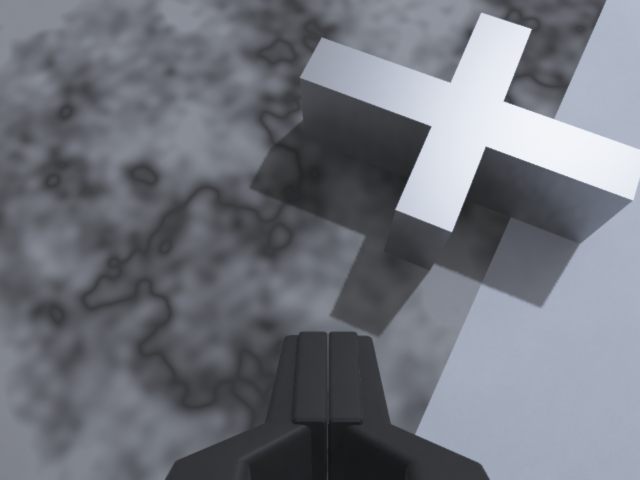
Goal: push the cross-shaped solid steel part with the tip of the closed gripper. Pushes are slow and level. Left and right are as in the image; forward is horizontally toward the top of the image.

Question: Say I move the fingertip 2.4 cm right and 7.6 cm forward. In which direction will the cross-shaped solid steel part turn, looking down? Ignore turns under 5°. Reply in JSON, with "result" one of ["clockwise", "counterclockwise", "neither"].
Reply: {"result": "clockwise"}
